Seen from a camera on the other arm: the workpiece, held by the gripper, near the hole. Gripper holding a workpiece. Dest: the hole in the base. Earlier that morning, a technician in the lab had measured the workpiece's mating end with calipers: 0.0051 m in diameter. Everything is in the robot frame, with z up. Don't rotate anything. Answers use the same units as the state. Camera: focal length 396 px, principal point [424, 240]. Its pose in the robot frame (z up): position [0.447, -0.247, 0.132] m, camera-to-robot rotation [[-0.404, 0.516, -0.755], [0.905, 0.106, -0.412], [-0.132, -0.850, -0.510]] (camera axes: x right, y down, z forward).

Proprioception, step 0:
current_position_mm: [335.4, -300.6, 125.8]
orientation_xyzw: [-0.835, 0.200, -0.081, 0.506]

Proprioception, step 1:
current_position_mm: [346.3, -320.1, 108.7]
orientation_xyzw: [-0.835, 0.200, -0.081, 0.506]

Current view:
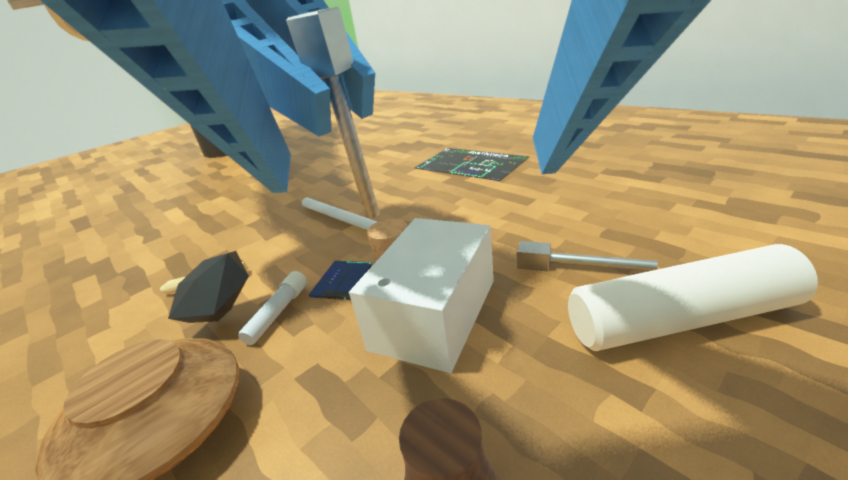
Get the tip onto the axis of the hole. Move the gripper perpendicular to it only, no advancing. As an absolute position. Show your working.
Now at [346.3, -320.1, 108.7]
Move by [0.8, -1.2, 0.0]
x: 346.3 + 0.8 = 347.1
y: -320.1 - 1.2 = -321.3
z: 108.7 + 0.0 = 108.7
=> [347.1, -321.3, 108.7]

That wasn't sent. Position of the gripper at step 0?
[335.4, -300.6, 125.8]

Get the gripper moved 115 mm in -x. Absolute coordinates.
[231.3, -320.1, 108.7]
